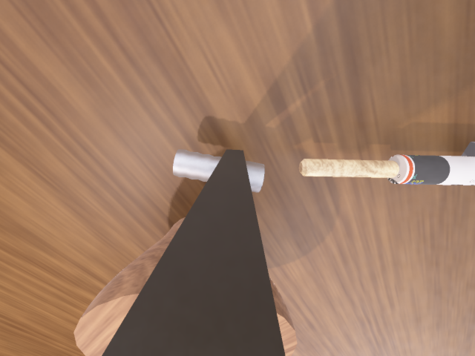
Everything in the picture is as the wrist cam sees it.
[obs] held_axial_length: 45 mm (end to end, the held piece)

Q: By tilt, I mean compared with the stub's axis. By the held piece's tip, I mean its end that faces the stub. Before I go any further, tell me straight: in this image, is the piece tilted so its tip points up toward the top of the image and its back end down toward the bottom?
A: No
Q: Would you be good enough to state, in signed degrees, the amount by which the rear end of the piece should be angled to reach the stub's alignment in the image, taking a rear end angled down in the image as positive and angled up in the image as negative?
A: +10°
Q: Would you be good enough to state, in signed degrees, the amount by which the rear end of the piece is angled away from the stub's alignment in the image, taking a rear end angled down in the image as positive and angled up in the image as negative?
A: -10°
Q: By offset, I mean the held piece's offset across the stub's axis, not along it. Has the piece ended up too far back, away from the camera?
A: Yes
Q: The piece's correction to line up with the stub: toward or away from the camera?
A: Toward
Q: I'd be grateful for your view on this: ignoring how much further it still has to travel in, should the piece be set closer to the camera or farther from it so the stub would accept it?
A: closer
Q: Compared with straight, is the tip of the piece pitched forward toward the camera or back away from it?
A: The tip is pitched back away from the camera.
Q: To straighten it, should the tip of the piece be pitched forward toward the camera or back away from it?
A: The tip should be pitched forward toward the camera.
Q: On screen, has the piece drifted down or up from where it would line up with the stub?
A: Down
